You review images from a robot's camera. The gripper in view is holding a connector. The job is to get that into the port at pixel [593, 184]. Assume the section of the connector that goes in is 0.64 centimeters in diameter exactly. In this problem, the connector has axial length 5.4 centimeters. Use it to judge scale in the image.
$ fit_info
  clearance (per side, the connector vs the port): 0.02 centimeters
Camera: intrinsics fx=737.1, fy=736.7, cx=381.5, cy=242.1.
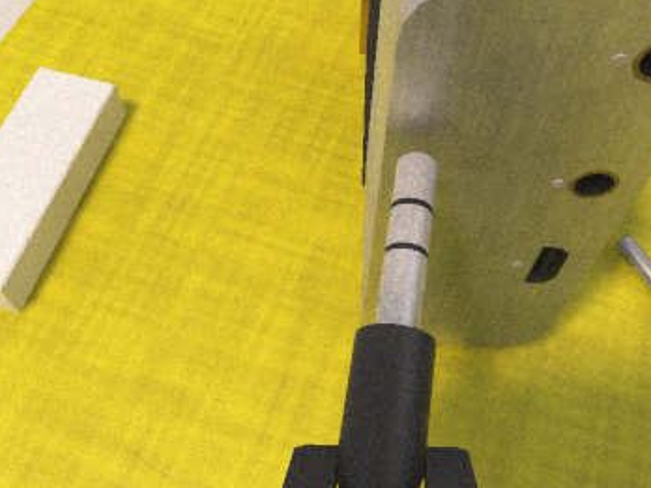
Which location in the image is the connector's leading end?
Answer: x=417, y=160
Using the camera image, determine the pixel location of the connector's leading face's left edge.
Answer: x=403, y=160
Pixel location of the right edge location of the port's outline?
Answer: x=614, y=182
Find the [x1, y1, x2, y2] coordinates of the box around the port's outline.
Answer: [573, 173, 614, 195]
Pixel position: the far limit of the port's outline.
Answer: x=593, y=195
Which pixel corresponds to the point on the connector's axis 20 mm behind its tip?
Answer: x=403, y=274
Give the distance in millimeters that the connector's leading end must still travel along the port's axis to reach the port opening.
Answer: 3.0 mm
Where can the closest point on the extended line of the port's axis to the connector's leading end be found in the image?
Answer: x=596, y=199
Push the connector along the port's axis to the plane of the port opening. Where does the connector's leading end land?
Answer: x=417, y=145
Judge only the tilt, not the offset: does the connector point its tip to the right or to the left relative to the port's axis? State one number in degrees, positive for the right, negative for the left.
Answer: 7
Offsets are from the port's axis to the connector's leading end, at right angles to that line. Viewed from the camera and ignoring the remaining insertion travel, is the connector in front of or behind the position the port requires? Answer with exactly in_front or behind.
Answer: in_front
